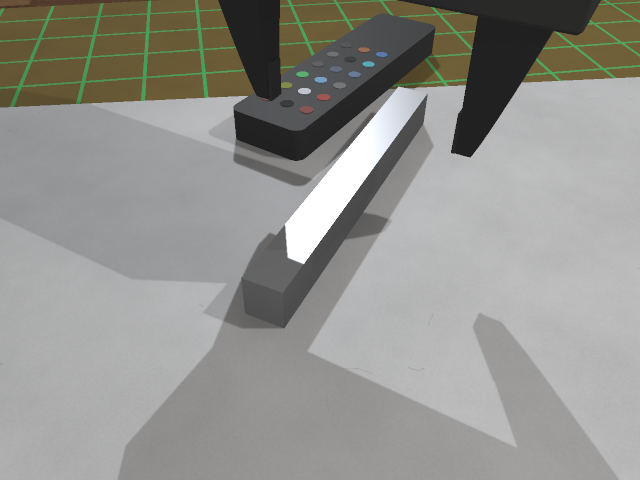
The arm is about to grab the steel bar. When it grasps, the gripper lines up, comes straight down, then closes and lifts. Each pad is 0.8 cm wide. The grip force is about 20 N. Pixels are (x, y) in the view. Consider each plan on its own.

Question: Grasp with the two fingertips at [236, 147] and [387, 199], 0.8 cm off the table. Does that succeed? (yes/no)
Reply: yes

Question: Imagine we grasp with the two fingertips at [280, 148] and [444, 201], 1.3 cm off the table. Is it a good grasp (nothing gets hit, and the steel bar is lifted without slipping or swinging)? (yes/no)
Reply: yes

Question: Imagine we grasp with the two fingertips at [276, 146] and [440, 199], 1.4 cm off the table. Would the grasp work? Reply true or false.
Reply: true
